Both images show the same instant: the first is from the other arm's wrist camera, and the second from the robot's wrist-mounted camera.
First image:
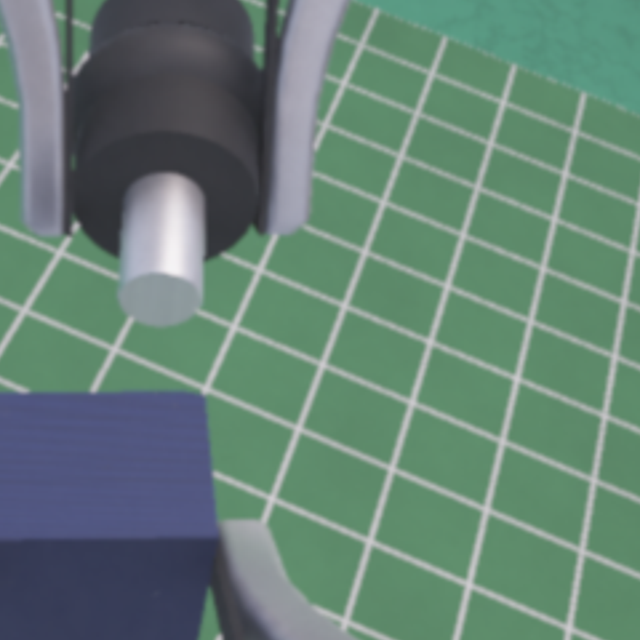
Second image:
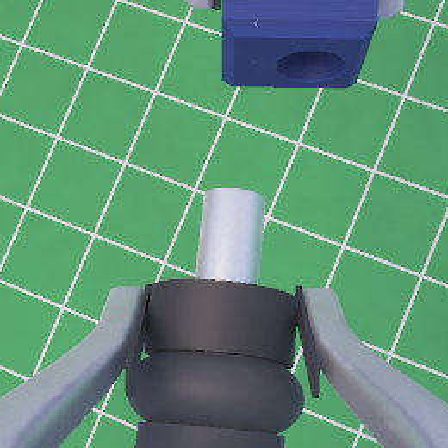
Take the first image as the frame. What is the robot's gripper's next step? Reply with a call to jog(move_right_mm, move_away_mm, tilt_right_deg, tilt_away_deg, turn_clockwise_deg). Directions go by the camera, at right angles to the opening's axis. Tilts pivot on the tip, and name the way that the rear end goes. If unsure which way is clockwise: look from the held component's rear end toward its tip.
jog(-13.7, -2.0, -5, -1, 0)

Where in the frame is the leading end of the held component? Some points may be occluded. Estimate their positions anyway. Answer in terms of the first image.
(159, 299)

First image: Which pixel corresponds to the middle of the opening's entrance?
(58, 449)

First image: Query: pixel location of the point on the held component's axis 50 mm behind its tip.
(171, 54)

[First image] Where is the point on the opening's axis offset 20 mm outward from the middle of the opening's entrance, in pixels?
(55, 322)

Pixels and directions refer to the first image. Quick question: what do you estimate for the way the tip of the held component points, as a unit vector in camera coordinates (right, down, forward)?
[-0.07, 0.82, -0.57]

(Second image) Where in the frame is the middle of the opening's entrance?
(310, 67)

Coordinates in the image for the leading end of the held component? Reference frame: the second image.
(235, 196)

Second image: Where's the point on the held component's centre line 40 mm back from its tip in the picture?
(212, 420)

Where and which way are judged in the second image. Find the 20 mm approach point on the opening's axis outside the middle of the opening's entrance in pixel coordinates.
(312, 170)

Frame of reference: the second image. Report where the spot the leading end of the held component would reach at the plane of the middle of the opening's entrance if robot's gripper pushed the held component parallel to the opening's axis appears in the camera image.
(236, 68)

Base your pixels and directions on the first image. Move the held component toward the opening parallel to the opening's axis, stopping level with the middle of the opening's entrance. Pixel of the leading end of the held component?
(171, 453)

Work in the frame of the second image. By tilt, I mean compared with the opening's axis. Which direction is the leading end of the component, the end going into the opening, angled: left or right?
right

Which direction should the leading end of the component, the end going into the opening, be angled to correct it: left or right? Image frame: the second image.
left
